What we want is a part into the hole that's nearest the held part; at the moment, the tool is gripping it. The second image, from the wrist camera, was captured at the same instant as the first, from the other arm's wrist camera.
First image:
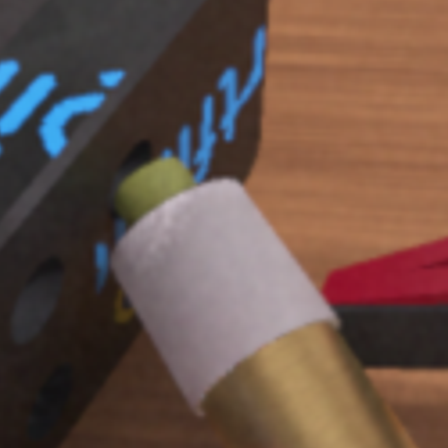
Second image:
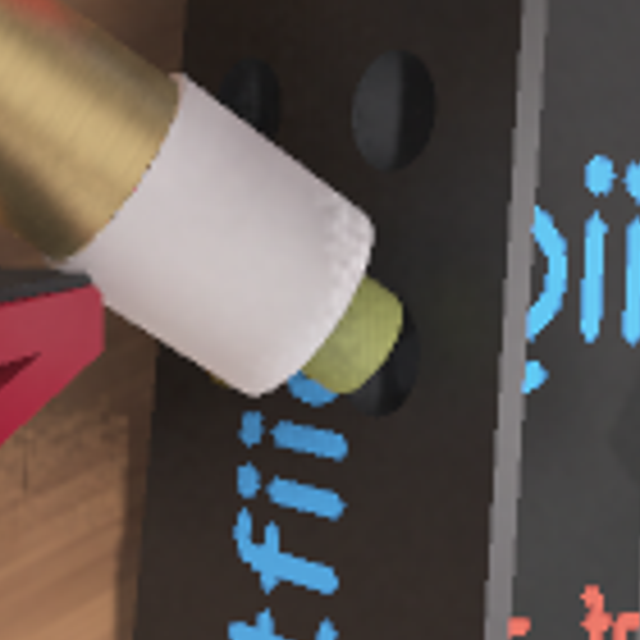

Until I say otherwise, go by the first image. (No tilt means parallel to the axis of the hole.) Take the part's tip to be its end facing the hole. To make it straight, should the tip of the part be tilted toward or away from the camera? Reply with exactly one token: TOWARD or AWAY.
TOWARD

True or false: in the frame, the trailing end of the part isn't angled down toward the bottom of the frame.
False

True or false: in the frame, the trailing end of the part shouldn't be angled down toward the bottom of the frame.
True

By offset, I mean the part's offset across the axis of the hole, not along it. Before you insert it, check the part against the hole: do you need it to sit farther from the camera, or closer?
Farther

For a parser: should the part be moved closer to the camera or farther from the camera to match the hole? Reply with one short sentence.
It should be moved farther from the camera.

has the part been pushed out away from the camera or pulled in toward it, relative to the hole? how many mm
pulled in toward the camera, 1 mm
